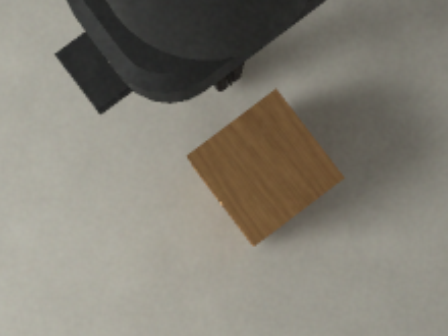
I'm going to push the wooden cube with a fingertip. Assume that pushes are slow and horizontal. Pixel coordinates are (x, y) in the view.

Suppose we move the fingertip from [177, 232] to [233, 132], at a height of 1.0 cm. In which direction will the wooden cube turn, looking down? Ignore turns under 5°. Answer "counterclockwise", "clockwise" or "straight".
clockwise
